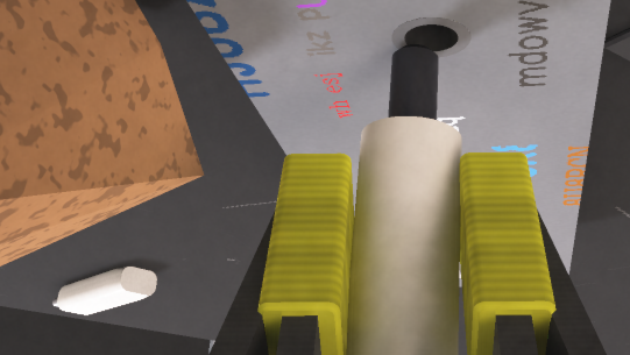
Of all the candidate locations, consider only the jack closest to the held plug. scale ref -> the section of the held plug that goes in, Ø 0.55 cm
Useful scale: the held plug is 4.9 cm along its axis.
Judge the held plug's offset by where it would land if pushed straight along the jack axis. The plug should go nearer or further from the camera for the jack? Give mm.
Nearer, 2.9 mm.
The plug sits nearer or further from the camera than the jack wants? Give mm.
Further, 2.9 mm.
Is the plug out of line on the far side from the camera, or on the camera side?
On the far side from the camera, 2.9 mm.
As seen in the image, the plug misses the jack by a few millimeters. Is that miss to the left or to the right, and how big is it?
To the left, 1.8 mm
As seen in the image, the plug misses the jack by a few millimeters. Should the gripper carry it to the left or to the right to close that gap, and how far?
To the right, 1.8 mm
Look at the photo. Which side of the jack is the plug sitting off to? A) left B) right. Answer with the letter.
A
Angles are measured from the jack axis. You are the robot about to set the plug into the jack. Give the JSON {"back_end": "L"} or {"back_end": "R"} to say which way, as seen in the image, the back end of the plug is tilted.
{"back_end": "L"}
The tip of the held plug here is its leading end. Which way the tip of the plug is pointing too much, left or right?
It points too much to the right.
